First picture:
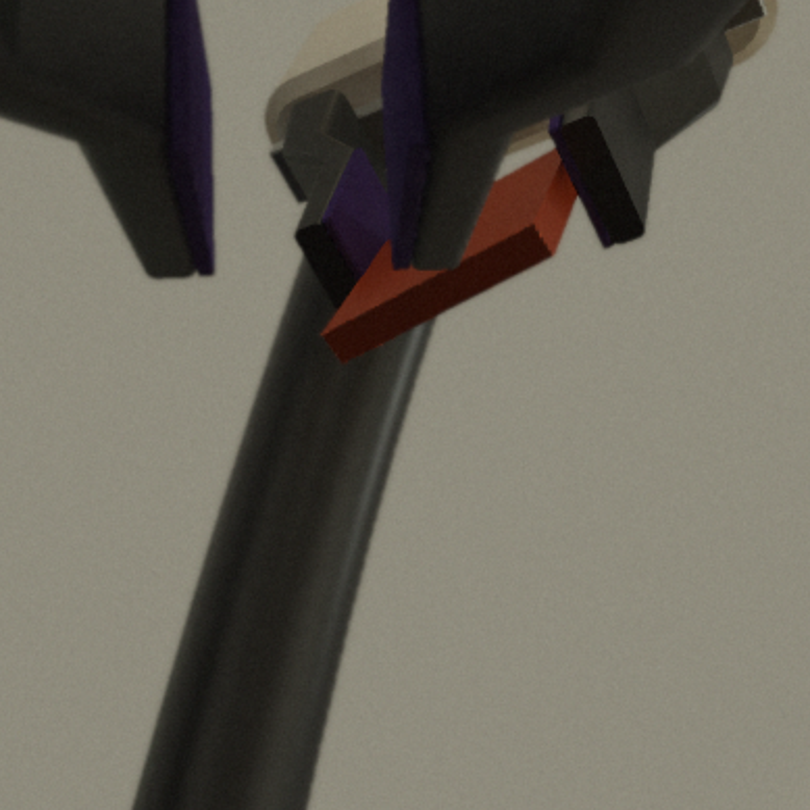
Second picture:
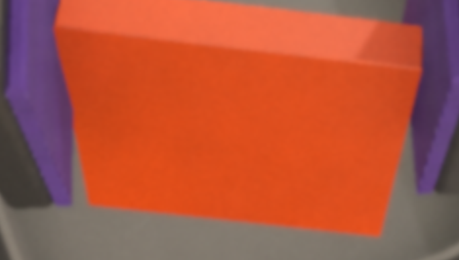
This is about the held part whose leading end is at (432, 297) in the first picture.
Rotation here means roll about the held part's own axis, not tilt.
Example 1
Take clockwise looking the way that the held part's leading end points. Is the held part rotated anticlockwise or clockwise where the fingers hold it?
clockwise

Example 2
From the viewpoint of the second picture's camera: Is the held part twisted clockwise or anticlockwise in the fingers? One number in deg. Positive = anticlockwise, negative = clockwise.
-8
